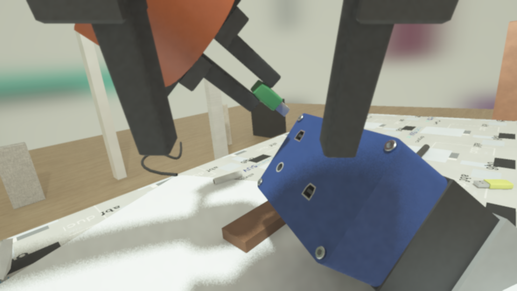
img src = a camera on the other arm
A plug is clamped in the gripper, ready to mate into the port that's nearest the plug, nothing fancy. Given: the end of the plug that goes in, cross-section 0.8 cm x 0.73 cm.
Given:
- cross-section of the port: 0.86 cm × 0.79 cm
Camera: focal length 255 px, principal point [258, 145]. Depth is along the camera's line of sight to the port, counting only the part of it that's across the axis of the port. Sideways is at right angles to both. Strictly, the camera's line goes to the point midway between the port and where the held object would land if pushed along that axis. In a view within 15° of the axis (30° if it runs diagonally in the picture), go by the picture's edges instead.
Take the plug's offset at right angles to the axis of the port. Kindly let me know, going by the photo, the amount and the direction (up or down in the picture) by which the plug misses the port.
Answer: Up, 9.5 mm
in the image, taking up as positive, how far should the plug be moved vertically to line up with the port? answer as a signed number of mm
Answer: -9.5 mm
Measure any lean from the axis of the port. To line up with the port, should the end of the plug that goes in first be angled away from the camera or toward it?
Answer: toward
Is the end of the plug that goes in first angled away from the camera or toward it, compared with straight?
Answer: away
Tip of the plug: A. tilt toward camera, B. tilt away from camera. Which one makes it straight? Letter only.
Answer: A
